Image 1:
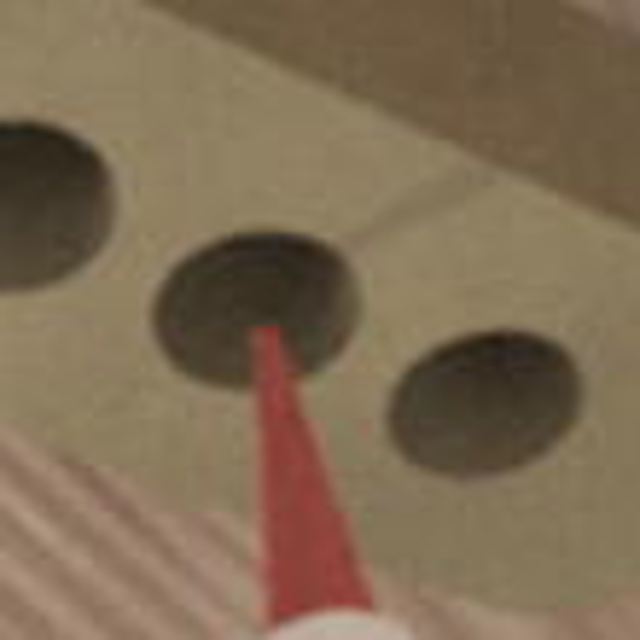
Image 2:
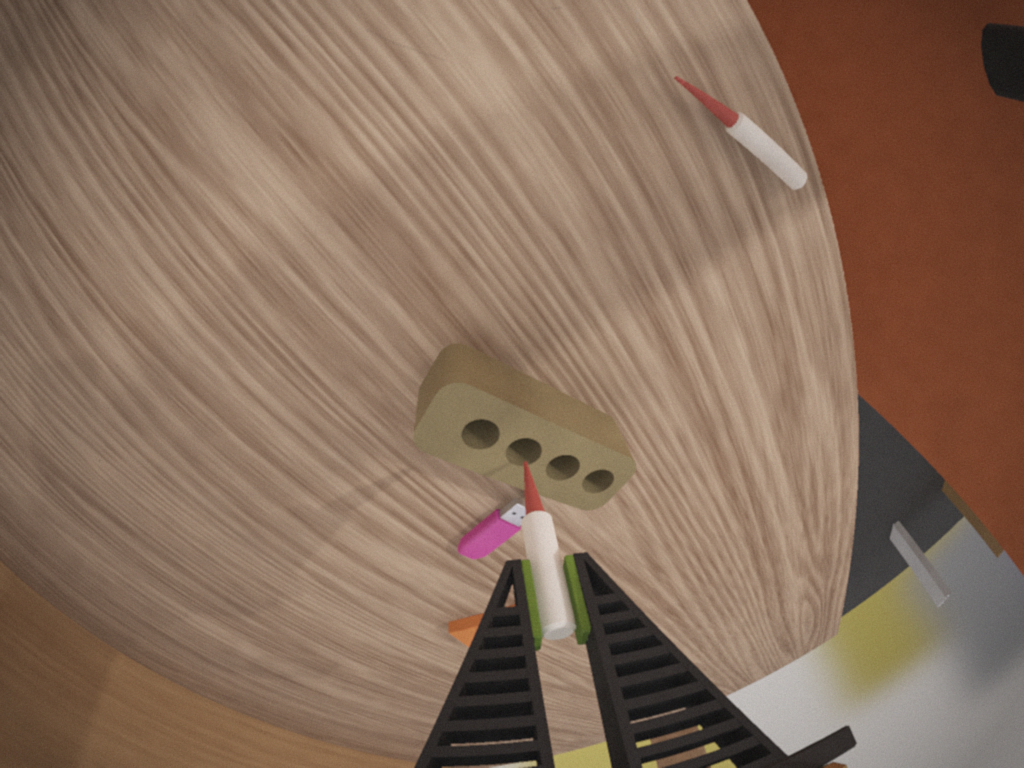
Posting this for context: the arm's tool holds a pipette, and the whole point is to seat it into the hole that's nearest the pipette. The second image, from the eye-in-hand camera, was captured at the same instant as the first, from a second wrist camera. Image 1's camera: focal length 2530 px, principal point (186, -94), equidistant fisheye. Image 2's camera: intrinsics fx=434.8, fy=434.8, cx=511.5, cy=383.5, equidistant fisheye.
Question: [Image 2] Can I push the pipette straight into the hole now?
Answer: Yes. It's lined up and straight, so guide it straight in.
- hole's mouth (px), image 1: (257, 313)
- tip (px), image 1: (264, 332)
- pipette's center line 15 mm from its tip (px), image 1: (300, 516)
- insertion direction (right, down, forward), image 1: [-0.10, -0.52, 0.85]
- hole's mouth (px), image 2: (523, 452)
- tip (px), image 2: (525, 462)
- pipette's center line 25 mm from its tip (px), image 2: (536, 518)
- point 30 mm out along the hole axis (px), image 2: (537, 518)
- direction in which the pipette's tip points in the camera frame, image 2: [-0.10, -0.52, 0.85]
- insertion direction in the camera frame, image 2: [-0.11, -0.53, 0.84]
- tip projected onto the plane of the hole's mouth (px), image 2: (523, 455)
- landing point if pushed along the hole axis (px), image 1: (257, 292)
